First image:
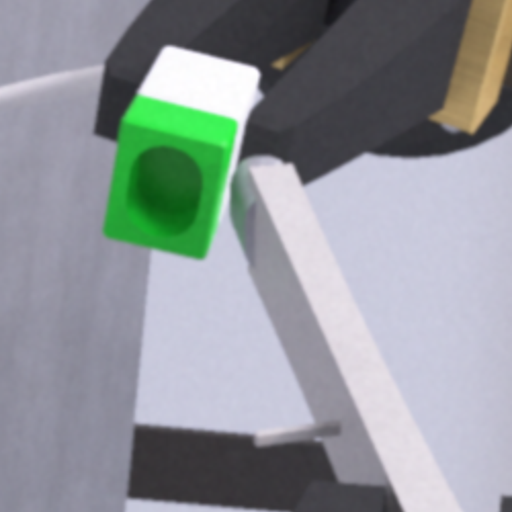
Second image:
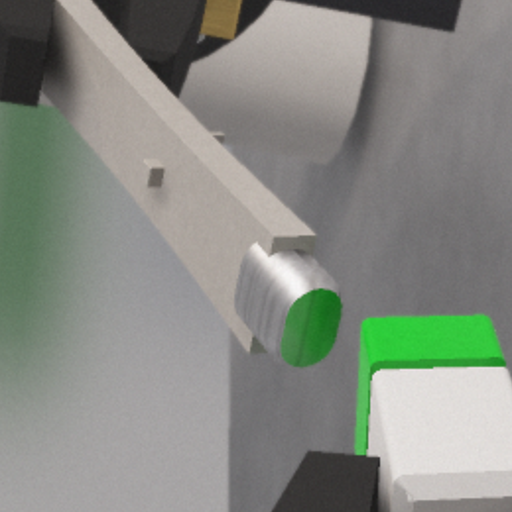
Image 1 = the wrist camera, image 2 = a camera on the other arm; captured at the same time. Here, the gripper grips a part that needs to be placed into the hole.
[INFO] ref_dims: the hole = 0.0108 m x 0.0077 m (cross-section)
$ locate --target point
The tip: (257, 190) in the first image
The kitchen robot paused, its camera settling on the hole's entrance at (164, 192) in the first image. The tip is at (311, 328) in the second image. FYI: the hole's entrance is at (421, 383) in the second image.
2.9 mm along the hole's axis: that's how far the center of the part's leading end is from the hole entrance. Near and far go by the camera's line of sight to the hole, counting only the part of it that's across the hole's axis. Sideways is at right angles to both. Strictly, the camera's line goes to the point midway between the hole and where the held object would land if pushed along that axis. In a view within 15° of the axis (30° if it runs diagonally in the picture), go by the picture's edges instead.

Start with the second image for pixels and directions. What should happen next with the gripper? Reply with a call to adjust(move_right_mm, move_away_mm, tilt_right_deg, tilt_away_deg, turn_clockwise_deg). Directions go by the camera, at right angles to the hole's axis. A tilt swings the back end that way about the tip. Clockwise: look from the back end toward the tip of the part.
adjust(8.5, 6.1, 20, 5, 11)
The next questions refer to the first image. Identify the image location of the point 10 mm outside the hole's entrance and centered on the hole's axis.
(145, 232)
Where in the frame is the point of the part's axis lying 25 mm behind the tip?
(313, 316)
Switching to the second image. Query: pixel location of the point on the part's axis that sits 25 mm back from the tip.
(205, 206)
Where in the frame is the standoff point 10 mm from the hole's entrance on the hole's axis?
(407, 324)
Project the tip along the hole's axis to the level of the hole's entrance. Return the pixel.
(314, 346)
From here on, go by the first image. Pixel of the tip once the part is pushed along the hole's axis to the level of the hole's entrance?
(261, 179)
